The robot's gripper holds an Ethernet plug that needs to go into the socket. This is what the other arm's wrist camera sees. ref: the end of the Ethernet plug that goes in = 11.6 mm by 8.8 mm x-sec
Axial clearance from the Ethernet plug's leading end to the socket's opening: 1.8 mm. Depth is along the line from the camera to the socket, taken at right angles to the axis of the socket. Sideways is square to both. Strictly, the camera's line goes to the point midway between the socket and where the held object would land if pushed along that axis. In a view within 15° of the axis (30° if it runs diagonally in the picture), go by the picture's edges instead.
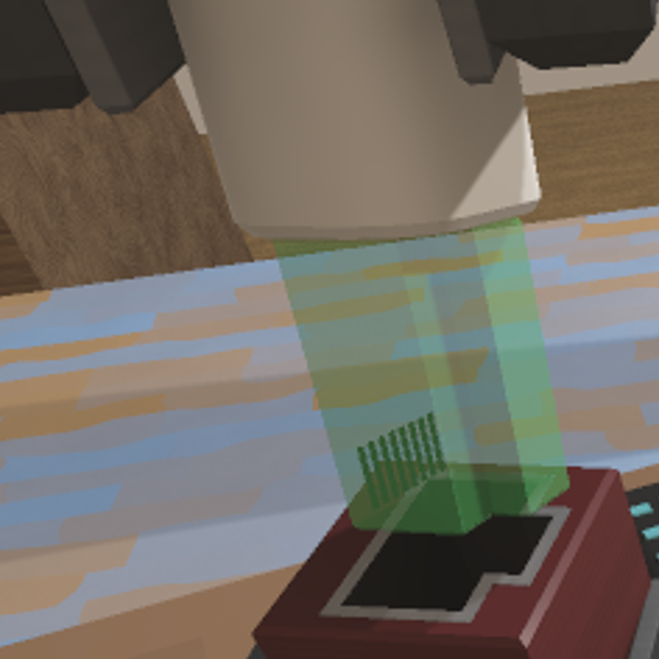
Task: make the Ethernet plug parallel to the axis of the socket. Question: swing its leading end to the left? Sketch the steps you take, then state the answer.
Leading end at [464, 499]
20 mm back along its center line: [375, 111]
If it were straight, that would be at [315, 138]
The difference has a component of 70.2 px to the right
At about 21.86 px/mm, that's 70.2 / 21.86 = 3.2 mm
Its tail end leans asin(3.2 / 20) = 9° that way, so its leading end points to the left
Final answer: no

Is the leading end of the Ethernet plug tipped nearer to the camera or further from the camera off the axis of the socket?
nearer

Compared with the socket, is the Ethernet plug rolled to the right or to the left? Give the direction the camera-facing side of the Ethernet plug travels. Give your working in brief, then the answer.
Across its leading end, its midline runs from [396, 496] to [533, 503]
Matched to the socket, that would run from [394, 497] to [535, 501]
So it's rolled about 3° to the left
Final answer: left

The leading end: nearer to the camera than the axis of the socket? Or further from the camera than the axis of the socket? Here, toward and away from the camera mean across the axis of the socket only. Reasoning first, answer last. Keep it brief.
Leading end at [464, 499], socket at [444, 541]
Gap along the axis ≈ 1.8 mm
Pushed straight in, it lands at [474, 524]
Its miss has a component of 6.2 px further from the camera
Scale that way ≈ 9.61 px/mm
Offset = 6.2 / 9.61 = 0.6 mm
Final answer: further
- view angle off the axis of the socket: 57 degrees
